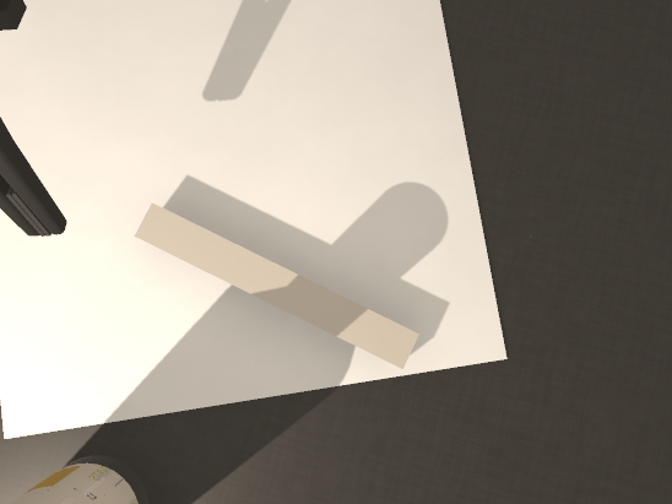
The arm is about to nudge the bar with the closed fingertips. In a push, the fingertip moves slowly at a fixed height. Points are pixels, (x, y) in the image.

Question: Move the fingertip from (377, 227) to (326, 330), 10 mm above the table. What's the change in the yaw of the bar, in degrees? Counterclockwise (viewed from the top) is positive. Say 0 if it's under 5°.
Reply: -17

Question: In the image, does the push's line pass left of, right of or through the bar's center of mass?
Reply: Right of it

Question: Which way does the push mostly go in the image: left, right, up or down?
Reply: down
